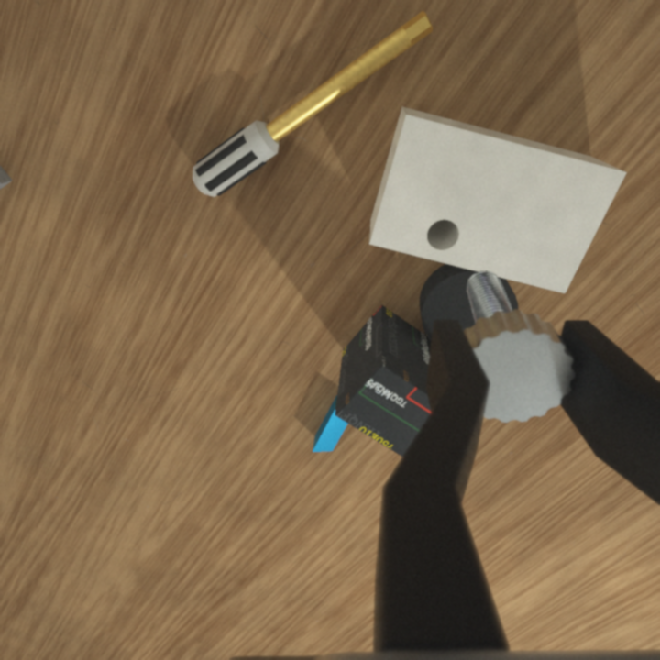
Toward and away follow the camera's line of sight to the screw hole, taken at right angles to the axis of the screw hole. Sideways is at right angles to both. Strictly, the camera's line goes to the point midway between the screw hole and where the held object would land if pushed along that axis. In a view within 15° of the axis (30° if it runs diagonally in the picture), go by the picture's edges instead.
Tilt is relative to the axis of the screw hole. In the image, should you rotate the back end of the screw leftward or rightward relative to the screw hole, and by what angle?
Rightward, 3°
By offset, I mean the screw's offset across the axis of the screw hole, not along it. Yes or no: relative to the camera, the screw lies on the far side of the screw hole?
Yes
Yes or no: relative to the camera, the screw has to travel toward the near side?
Yes
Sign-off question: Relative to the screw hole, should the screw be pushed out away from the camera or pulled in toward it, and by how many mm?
In toward the camera, 8 mm
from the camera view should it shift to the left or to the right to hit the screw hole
to the left
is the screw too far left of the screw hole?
no
